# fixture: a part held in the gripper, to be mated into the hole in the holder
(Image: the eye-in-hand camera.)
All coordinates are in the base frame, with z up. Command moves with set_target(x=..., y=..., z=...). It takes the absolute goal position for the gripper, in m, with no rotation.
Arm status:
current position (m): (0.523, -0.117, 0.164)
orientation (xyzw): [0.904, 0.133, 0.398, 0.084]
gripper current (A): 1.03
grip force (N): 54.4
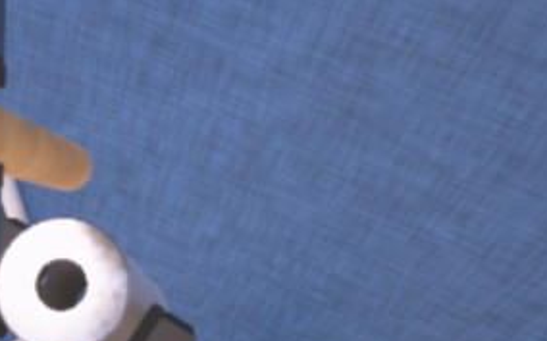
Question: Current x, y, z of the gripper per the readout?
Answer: (0.523, -0.117, 0.164)
